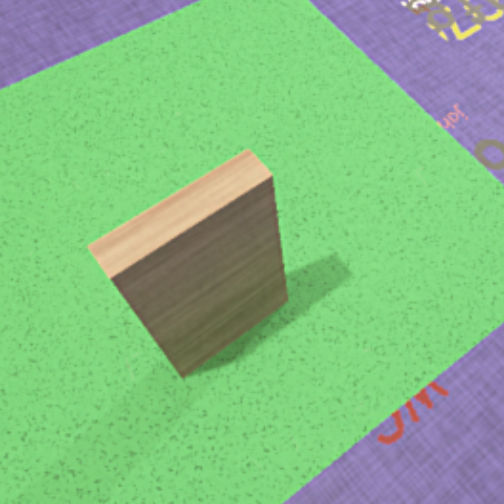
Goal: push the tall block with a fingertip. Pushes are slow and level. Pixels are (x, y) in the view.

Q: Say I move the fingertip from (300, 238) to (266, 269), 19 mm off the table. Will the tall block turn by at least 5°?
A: No.
